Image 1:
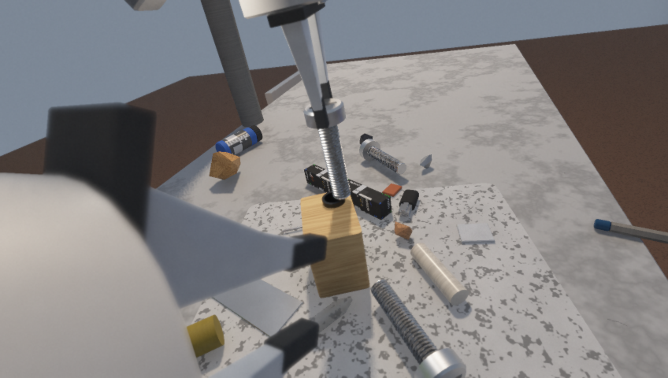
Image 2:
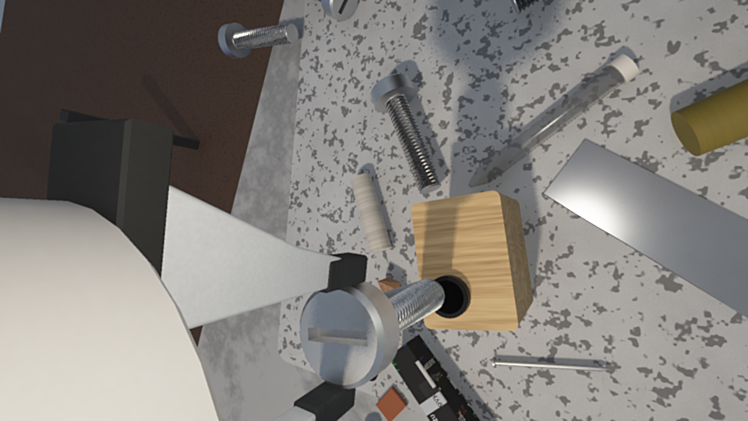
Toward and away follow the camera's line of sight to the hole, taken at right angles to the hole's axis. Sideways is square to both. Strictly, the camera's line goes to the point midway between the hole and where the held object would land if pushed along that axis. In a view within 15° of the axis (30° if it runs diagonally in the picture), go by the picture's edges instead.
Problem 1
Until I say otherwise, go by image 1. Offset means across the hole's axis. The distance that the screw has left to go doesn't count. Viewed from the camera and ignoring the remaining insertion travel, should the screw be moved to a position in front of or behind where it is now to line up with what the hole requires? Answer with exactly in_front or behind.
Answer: behind

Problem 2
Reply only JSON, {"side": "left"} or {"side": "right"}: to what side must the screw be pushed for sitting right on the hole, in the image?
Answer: {"side": "left"}
